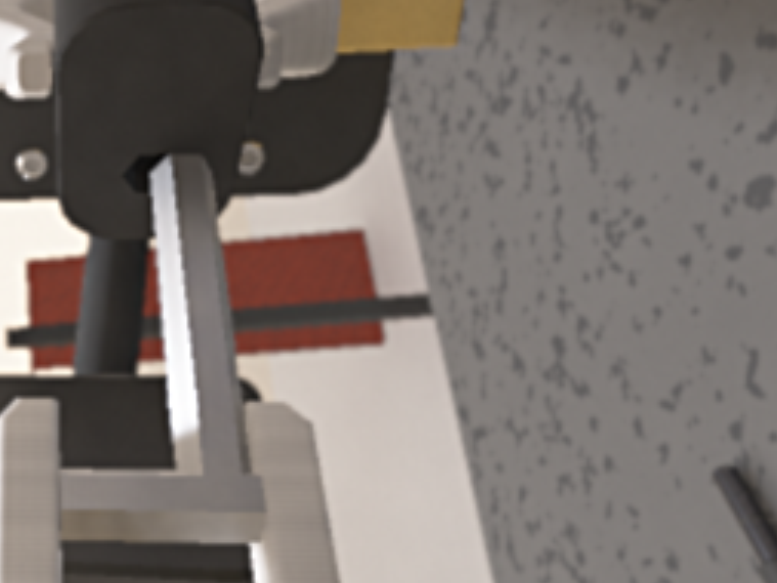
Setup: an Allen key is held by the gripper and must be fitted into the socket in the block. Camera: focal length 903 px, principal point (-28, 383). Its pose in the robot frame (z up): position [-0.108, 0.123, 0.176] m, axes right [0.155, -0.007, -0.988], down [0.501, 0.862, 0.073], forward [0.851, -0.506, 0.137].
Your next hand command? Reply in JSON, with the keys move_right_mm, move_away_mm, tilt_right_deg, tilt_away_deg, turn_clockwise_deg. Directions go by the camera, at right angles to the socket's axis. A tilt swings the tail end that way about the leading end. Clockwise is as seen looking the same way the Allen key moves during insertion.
{"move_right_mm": -2.5, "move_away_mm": 1.6, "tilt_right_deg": 0, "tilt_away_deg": 0, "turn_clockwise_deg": -4}

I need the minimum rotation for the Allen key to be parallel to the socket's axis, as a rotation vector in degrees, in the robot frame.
[0, 0, 0]

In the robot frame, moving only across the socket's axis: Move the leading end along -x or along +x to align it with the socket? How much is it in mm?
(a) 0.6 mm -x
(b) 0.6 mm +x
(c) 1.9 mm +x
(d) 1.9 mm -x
c

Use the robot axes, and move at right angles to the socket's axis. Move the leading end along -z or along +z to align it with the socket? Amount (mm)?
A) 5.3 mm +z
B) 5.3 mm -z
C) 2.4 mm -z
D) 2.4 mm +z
D

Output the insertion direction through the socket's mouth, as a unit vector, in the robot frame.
[0.00, -1.00, -0.03]
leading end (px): (181, 171)
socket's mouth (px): (153, 174)
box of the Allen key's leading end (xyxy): [152, 152, 210, 189]
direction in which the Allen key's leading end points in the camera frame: [0.03, -0.86, 0.50]
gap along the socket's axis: 1.6 mm
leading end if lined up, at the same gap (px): (154, 186)
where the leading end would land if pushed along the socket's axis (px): (179, 158)
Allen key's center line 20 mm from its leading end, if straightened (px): (201, 353)
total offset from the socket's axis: 3.0 mm
